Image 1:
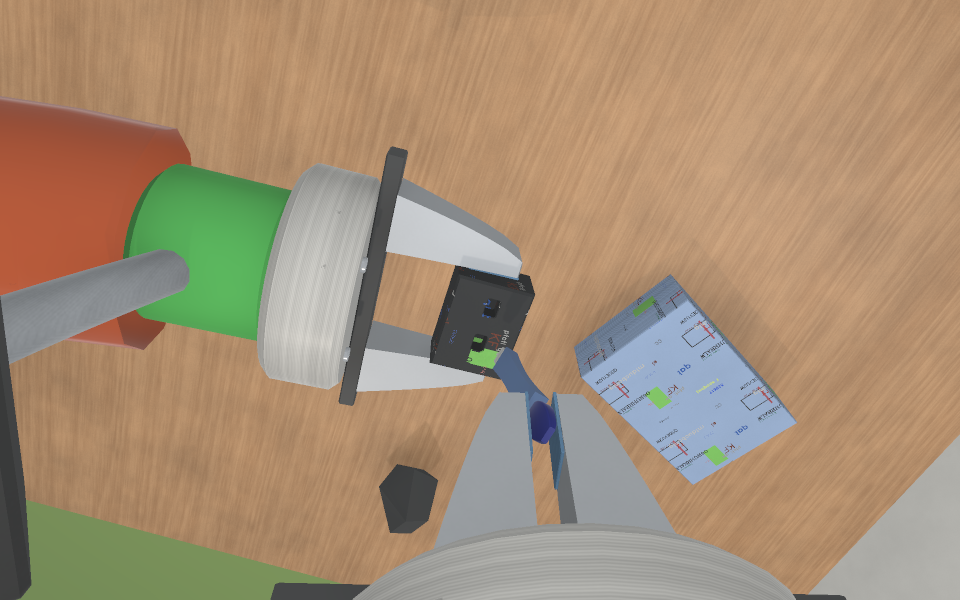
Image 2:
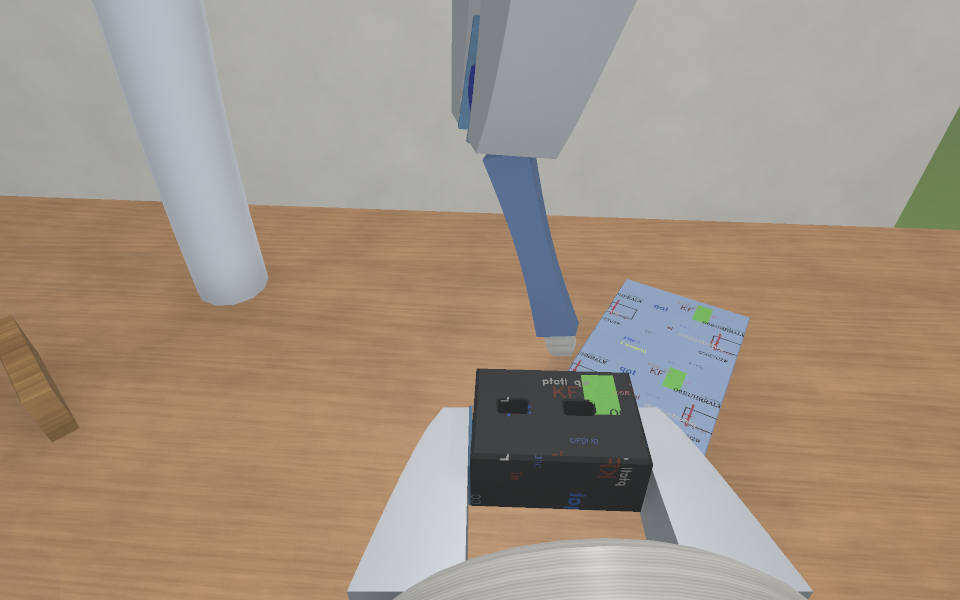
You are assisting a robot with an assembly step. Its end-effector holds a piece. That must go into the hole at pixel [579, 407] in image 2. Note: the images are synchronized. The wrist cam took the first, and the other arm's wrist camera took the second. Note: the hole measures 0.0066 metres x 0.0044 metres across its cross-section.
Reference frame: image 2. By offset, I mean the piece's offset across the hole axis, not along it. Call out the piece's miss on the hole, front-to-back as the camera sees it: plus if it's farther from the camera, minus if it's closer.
+6 mm
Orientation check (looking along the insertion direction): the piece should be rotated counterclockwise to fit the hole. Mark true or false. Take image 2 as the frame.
True
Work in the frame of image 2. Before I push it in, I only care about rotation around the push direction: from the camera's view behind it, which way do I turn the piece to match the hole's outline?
Counterclockwise
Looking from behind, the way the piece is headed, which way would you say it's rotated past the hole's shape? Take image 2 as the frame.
Clockwise.
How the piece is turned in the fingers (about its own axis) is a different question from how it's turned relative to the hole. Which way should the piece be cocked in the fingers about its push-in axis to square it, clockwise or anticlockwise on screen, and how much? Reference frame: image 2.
anticlockwise, 30°
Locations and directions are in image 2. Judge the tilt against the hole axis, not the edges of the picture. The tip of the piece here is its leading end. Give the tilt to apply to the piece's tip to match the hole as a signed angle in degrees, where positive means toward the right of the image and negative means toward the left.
-17°
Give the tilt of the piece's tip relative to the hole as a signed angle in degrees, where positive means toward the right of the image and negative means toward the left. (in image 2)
+17°
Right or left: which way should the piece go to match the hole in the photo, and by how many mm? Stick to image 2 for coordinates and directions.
Right, 5 mm
